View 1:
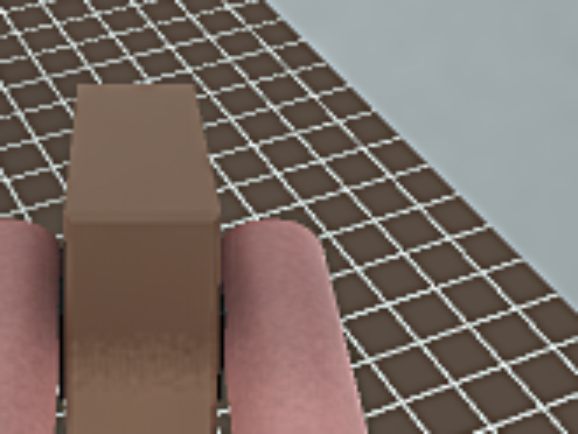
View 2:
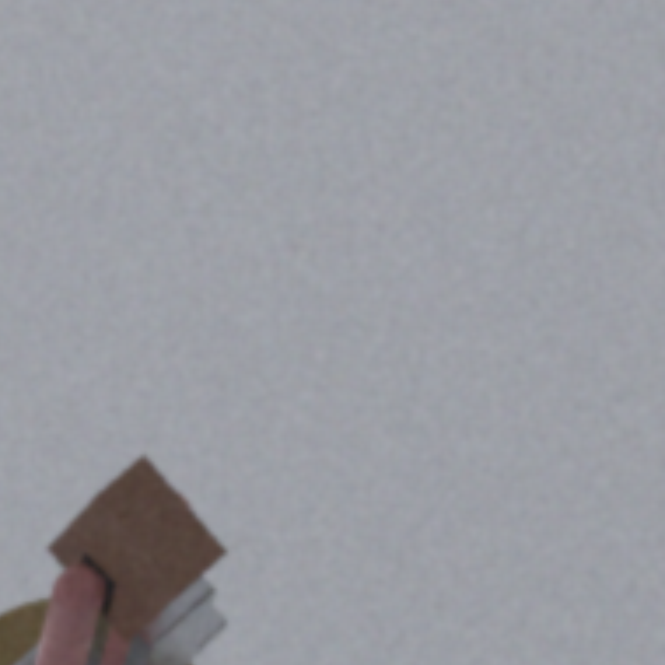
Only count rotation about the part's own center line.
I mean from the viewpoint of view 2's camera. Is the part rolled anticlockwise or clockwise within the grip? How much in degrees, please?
0 degrees

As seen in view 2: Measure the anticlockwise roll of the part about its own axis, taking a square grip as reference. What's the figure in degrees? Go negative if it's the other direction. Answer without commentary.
0

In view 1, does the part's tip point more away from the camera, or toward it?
away
